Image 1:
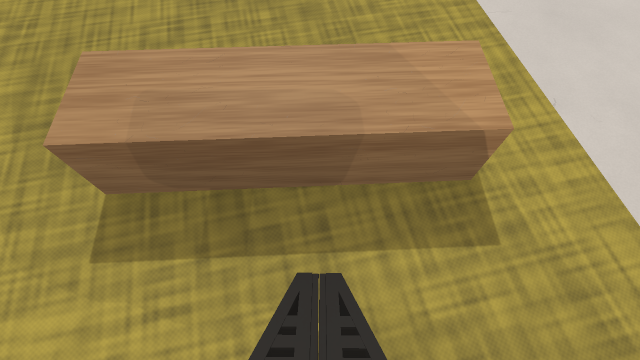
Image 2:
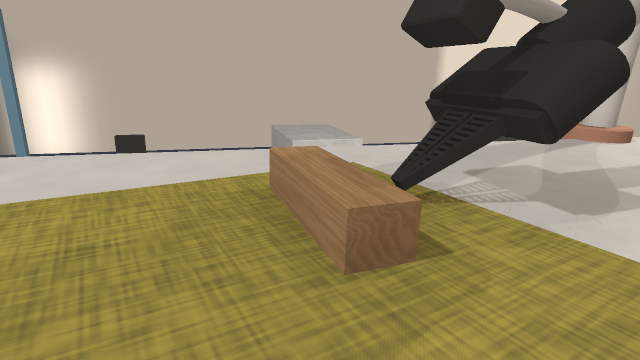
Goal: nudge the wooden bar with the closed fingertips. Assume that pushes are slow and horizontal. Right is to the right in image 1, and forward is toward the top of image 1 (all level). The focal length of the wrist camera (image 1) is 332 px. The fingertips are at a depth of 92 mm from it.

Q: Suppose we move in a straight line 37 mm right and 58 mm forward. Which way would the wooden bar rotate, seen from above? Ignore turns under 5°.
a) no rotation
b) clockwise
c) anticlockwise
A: c
